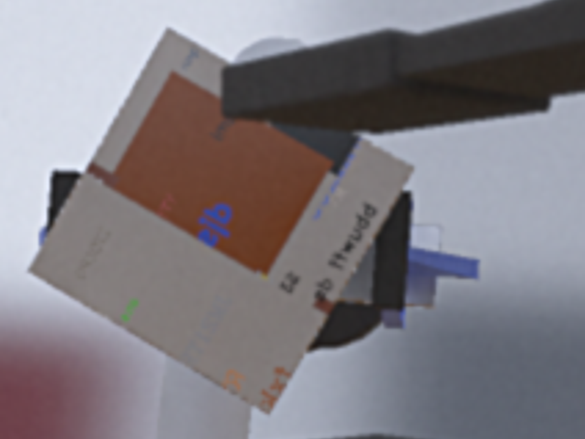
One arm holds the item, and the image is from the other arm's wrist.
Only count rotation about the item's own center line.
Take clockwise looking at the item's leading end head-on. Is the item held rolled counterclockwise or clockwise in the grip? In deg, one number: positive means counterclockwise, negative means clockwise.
-26

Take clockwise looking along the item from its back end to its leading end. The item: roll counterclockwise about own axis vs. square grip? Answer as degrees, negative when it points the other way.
26

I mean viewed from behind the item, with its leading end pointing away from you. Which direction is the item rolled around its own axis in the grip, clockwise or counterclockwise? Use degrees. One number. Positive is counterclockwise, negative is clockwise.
26

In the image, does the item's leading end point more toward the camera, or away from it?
toward

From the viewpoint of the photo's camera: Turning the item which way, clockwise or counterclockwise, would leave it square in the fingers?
counterclockwise
